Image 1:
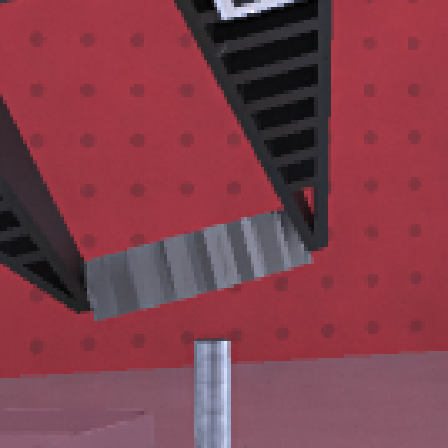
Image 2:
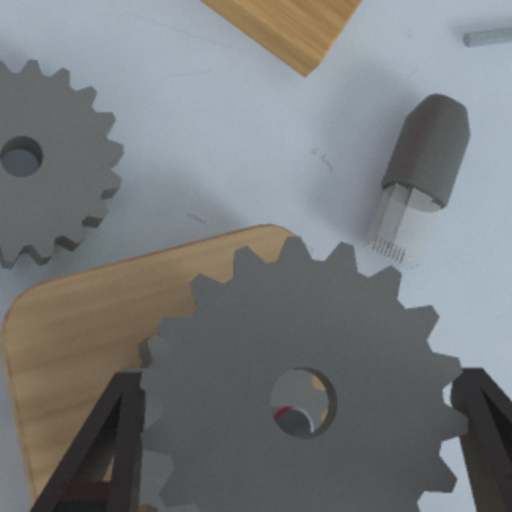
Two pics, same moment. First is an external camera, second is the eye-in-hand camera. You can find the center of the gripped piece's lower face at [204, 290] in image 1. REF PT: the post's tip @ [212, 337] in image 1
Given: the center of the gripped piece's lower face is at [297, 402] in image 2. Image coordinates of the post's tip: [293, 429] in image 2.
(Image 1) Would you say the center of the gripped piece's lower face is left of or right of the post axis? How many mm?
1.3 mm left

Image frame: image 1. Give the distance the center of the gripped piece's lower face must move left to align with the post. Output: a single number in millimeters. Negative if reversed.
-1.3

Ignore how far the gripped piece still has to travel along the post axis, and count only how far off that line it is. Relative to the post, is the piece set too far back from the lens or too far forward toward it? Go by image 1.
Too far back from the lens, 4.0 mm.

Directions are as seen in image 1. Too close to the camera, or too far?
Too far.

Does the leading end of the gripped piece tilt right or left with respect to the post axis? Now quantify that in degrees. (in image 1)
13.9° right

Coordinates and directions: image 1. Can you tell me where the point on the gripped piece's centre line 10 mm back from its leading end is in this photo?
[191, 239]

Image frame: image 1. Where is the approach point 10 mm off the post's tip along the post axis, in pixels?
[211, 284]

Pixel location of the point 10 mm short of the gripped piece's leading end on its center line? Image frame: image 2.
[303, 402]

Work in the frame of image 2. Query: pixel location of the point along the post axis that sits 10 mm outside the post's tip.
[316, 430]

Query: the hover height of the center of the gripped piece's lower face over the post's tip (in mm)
8.5

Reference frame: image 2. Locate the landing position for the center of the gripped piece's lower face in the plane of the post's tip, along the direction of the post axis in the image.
[278, 403]

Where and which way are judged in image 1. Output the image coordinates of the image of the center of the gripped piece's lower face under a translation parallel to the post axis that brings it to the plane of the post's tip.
[204, 336]
